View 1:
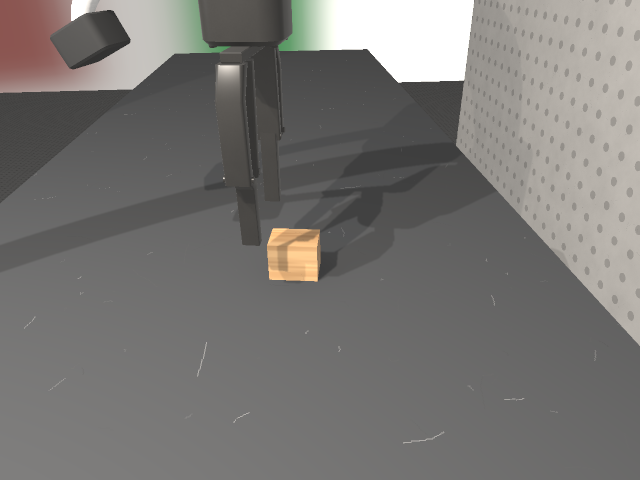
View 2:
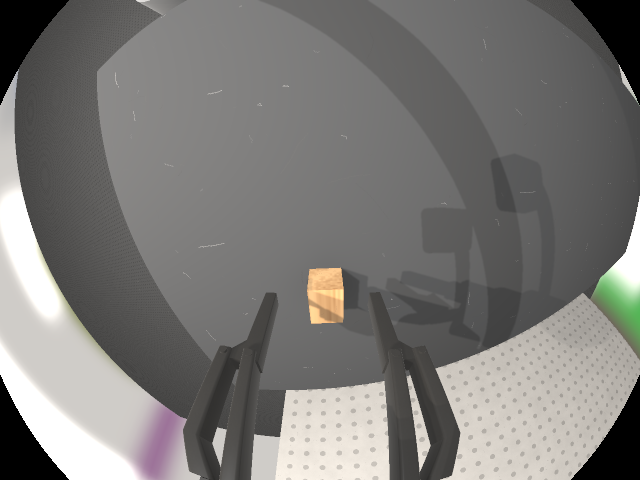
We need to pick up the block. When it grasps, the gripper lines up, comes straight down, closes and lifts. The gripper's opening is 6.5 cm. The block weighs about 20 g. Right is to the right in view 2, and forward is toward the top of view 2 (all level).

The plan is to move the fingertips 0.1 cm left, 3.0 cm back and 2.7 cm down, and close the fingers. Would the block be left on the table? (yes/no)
no
